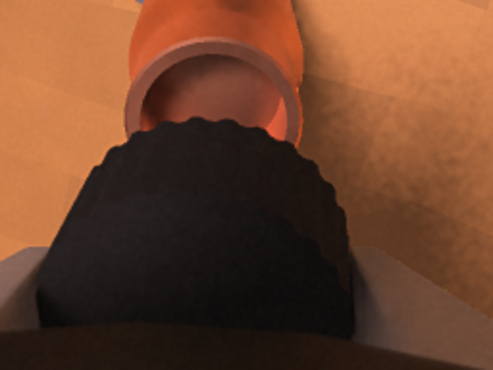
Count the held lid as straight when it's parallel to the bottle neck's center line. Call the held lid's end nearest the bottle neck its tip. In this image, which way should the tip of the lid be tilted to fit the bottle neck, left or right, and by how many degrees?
Left, 6 degrees
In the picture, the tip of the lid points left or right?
right
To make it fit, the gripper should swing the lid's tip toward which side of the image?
Left
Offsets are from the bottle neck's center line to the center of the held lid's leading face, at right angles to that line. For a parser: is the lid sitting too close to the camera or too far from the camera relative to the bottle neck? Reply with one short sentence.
It is too far from the camera.
